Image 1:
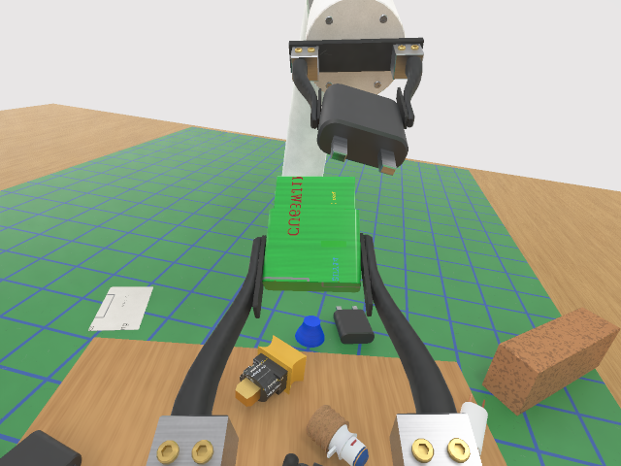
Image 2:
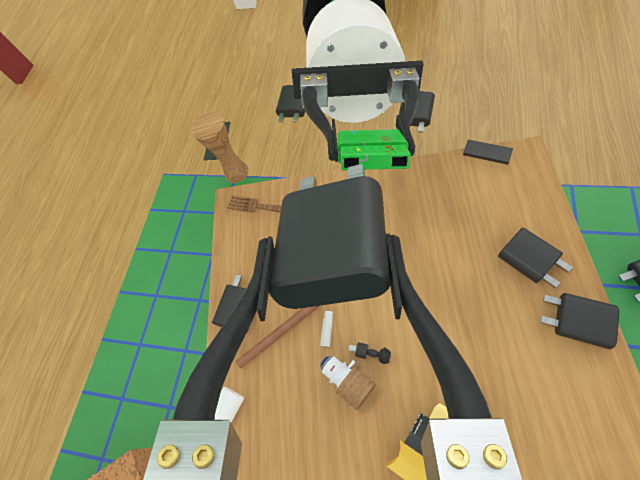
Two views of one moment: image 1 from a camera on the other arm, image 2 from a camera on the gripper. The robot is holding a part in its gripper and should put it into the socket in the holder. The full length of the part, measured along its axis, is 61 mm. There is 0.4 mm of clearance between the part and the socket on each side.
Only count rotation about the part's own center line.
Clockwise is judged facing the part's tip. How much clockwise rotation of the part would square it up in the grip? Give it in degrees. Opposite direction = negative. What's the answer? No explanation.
-17
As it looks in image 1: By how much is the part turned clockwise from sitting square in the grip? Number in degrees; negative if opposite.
17
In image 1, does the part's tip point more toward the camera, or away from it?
toward
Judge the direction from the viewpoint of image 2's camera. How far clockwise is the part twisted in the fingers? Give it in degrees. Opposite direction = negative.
-17
